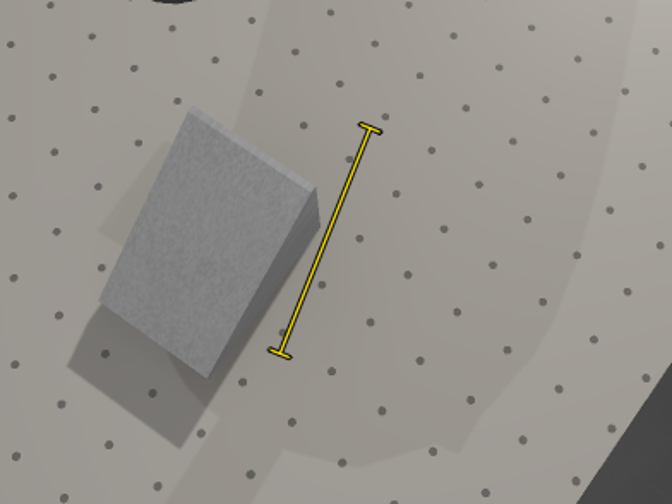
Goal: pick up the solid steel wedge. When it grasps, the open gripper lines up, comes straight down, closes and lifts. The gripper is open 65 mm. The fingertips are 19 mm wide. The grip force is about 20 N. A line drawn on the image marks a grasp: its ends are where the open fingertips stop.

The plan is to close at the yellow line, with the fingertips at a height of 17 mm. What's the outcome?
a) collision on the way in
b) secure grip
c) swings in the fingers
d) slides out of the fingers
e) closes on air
d
